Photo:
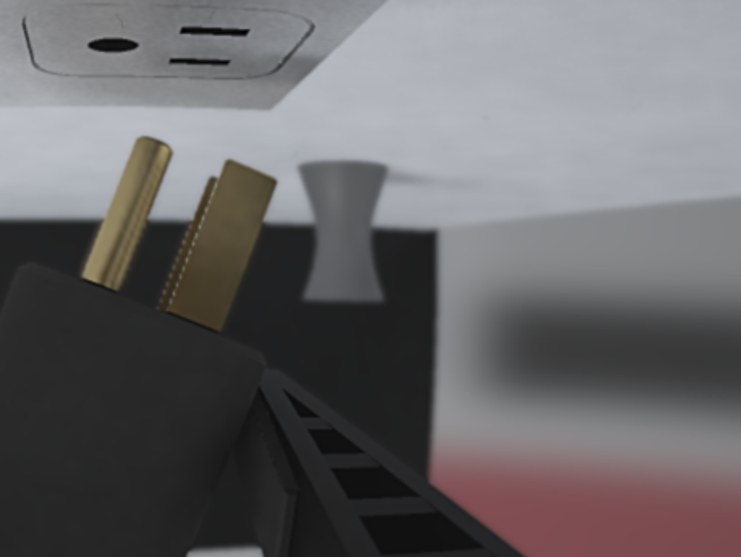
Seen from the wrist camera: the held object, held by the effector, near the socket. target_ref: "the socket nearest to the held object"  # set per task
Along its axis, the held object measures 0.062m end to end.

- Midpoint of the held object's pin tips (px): (202, 160)
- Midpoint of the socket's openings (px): (163, 46)
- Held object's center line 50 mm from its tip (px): (50, 546)
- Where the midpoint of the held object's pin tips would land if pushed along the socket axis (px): (200, 53)

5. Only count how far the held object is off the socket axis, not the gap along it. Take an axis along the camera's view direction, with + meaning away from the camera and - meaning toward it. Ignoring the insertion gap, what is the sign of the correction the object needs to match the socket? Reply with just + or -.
-

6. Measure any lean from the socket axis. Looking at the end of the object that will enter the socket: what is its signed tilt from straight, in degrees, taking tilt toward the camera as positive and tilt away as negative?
-4°

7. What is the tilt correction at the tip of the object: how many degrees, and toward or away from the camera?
4° toward the camera

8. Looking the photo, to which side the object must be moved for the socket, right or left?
Left

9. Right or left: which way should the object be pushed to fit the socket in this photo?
It should be pushed to the left.

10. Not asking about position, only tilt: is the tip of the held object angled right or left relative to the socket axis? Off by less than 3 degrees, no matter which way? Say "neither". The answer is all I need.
Right

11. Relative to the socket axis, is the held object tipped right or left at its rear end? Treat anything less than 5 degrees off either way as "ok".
Left
